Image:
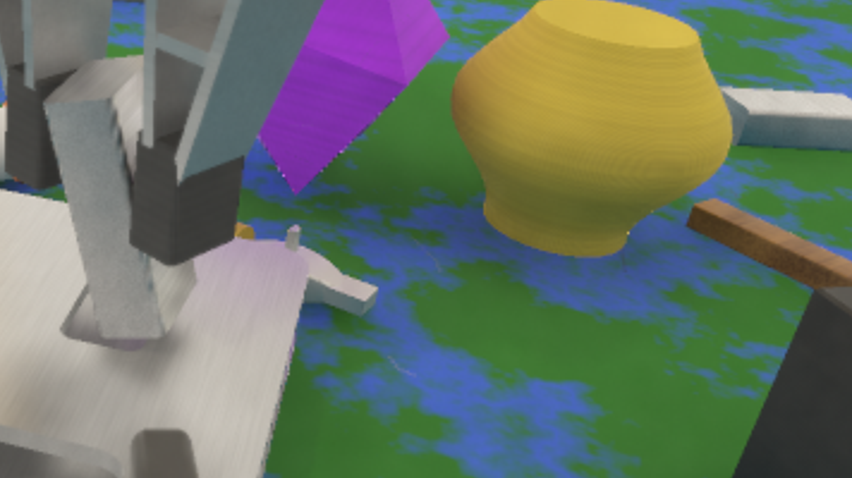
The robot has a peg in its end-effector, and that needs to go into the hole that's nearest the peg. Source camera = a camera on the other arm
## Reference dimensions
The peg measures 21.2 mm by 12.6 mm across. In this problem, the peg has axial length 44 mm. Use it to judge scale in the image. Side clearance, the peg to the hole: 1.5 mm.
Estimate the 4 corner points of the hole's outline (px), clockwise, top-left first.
(92, 272), (169, 289), (140, 354), (55, 335)

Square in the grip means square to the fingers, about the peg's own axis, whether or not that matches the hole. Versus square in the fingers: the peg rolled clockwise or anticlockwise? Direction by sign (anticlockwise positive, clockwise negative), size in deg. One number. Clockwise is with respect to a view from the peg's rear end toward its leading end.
+27.8

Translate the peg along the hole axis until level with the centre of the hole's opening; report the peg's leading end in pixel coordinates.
(147, 327)

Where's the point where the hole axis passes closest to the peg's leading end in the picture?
(117, 291)

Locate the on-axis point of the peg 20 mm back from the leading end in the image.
(127, 207)

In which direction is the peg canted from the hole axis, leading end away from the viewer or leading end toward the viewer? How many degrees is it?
2.5 deg toward

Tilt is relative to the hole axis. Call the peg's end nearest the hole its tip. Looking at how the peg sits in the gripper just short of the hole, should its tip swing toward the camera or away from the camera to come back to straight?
Its tip should swing 2.5° away from the camera.

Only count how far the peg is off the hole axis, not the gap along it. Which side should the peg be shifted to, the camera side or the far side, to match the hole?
The far side, 4.1 mm.

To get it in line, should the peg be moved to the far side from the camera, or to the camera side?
To the far side from the camera, 4.1 mm.

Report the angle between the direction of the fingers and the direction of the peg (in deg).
16.2

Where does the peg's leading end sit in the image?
(149, 307)

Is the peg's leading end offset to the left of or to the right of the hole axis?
right

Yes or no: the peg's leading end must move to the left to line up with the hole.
yes

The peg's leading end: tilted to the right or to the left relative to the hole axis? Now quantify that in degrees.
17.2 deg right

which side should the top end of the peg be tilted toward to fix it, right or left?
right

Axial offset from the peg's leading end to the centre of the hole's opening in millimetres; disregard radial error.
4.3 mm

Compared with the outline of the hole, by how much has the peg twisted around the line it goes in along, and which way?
Clockwise, 5.4°.
